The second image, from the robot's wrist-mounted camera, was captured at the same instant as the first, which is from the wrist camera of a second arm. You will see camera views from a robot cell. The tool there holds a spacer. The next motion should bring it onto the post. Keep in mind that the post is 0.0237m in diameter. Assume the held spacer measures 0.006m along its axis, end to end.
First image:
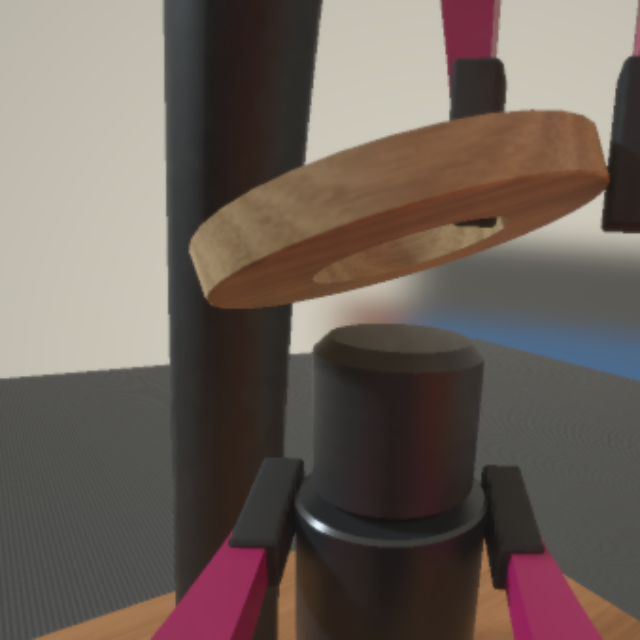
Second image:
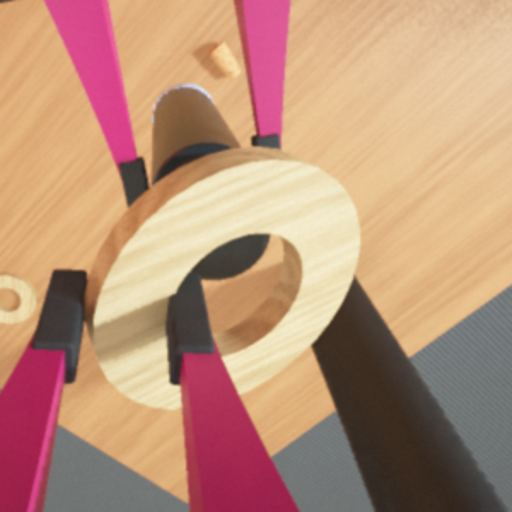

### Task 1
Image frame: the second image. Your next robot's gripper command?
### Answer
Tilt the spacer's rear end 19° left and 13° to the near side, pivoting on its leading end. Move the spacer 3.3 mm to the near side. Then guide it straight on.
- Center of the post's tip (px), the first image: (400, 336)
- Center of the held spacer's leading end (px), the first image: (411, 253)
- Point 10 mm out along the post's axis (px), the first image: (404, 262)
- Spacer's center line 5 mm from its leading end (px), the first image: (400, 217)
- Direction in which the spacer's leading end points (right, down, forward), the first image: [0.29, 0.95, 0.11]
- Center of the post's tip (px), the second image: (217, 237)
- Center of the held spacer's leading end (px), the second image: (222, 279)
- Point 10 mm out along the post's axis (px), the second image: (223, 260)
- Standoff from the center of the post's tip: 11.2 mm
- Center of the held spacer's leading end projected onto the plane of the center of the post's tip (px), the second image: (215, 252)
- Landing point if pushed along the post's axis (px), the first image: (407, 332)
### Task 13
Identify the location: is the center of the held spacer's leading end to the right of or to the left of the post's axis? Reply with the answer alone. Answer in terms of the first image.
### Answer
Right
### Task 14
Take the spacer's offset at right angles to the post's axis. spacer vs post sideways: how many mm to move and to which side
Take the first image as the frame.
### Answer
0.9 mm, left
